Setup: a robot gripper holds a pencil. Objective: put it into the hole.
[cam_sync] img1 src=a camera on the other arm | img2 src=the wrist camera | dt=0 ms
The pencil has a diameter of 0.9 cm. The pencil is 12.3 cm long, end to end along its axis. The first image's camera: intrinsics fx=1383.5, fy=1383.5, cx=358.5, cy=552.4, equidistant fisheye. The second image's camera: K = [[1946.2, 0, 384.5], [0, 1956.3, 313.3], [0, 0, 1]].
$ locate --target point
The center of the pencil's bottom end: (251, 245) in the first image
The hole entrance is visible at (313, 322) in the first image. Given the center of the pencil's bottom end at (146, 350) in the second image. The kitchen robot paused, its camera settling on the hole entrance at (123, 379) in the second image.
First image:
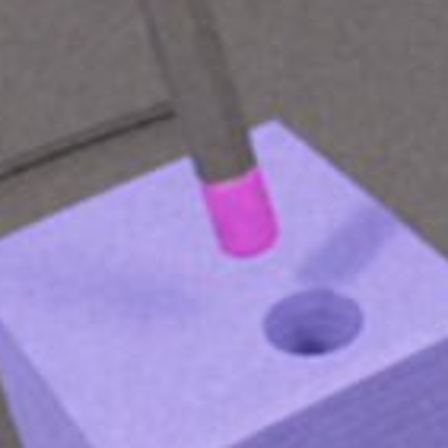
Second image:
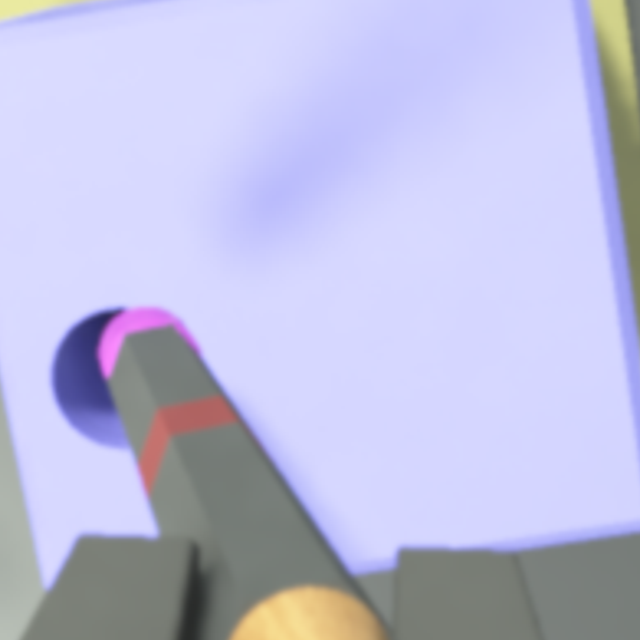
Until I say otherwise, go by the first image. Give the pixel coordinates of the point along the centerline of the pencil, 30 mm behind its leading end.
(190, 56)
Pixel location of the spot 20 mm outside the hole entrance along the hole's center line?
(299, 214)
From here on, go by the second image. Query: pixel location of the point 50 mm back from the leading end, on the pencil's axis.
(194, 446)
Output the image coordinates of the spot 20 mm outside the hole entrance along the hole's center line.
(88, 429)
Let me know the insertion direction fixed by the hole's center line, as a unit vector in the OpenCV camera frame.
[0.03, -0.21, 0.98]
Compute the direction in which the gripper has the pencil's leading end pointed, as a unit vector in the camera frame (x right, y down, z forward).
[-0.19, -0.12, 0.97]
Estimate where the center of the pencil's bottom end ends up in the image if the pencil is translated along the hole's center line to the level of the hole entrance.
(166, 321)
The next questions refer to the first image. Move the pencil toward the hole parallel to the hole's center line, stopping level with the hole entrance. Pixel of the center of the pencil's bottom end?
(263, 317)
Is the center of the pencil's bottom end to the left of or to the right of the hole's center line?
left
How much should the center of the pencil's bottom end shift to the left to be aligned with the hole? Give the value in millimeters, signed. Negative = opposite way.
-7
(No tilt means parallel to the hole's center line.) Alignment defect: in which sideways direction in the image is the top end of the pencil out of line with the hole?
Left
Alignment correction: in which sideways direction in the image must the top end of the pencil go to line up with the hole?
Right
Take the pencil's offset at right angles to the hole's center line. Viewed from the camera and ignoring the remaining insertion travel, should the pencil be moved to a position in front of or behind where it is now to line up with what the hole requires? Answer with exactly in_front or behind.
in_front
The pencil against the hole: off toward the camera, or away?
away
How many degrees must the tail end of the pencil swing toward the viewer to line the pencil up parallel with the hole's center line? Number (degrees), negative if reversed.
11
